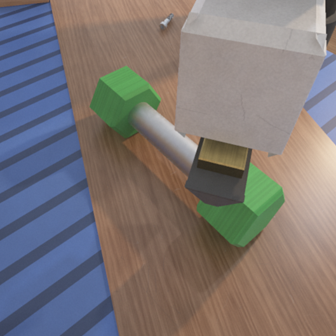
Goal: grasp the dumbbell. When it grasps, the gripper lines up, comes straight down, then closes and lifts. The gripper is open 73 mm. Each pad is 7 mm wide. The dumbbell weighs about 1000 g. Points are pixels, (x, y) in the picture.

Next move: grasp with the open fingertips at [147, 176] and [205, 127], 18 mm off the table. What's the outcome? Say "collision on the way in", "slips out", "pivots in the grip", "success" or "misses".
success
